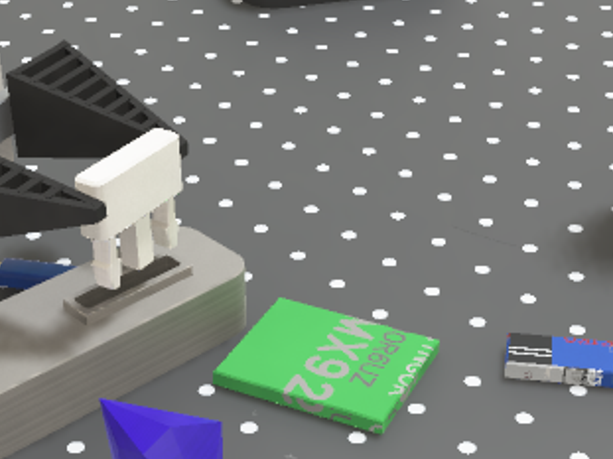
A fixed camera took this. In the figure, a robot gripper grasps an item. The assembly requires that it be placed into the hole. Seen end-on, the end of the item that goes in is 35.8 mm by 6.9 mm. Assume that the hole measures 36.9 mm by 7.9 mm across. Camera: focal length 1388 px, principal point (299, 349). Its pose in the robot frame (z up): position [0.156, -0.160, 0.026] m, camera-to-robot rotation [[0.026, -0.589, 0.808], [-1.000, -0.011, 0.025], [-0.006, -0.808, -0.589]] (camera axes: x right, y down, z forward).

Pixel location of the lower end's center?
(138, 263)
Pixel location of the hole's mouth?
(128, 281)
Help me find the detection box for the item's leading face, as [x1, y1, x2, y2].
[96, 238, 178, 290]
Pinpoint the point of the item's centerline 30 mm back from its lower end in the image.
(129, 176)
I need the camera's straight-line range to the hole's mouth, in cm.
43.5 cm
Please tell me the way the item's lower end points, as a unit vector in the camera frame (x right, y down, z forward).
[0.02, 0.83, 0.56]
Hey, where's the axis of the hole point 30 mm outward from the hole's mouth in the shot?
(120, 196)
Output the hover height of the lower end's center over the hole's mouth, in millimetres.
6 mm
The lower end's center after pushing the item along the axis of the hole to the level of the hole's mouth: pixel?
(139, 281)
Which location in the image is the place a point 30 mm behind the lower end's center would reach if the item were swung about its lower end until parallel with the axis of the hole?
(130, 178)
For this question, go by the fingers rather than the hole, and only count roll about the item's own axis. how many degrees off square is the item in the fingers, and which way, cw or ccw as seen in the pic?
5° cw
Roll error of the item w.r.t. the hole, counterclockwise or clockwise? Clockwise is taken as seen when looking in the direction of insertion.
counterclockwise
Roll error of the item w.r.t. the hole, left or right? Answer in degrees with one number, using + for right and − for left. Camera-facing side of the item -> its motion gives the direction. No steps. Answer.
+15
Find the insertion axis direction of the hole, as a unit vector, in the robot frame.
[0.00, 0.00, -1.00]
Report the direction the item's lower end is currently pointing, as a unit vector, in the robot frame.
[-0.04, -0.01, -1.00]
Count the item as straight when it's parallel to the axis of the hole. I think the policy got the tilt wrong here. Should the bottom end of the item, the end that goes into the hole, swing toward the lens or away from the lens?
away
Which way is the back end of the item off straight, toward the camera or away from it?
Away from the camera, by 2°.
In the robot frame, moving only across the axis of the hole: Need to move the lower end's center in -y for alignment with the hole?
no
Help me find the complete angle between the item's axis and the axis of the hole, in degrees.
2°
